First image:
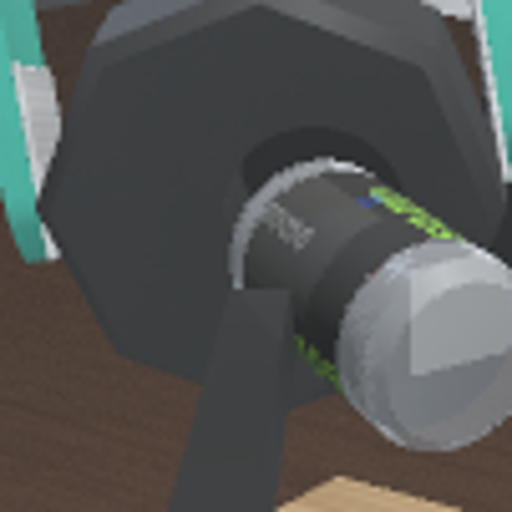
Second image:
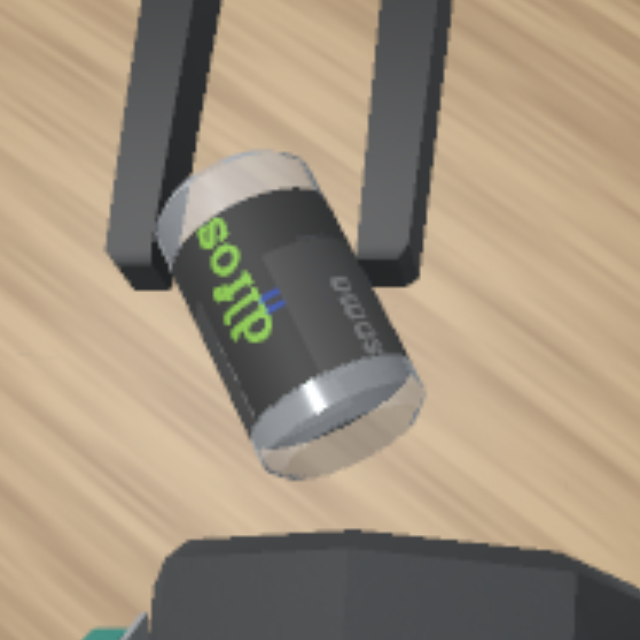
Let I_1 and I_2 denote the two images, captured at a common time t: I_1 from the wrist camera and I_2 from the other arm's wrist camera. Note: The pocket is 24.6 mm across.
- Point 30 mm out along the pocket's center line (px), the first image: [299, 311]
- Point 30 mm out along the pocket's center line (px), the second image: [363, 349]
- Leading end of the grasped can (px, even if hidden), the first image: [307, 242]
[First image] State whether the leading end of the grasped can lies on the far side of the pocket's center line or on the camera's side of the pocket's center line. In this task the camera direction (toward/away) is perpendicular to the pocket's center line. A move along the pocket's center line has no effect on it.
Camera's side
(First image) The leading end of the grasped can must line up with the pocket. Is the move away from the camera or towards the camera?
Away
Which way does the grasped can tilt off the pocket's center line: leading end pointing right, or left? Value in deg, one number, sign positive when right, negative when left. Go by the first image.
-28
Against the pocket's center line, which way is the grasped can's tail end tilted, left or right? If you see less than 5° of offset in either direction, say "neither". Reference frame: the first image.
Right
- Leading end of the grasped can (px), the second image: [351, 443]
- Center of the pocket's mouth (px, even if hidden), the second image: [347, 574]
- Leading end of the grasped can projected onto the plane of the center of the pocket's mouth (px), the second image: [342, 570]
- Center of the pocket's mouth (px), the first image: [316, 211]
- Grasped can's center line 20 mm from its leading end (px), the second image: [287, 313]
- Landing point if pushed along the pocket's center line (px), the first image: [316, 191]
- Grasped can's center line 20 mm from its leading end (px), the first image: [379, 298]
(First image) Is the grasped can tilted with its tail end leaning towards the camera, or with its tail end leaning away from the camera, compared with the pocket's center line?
Towards
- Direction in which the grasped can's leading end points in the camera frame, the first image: [-0.49, -0.34, 0.80]
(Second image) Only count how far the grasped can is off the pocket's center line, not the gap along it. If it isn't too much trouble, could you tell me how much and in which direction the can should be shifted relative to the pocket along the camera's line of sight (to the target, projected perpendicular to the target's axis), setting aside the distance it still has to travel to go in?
3 mm away from the camera
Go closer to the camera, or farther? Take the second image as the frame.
Farther.
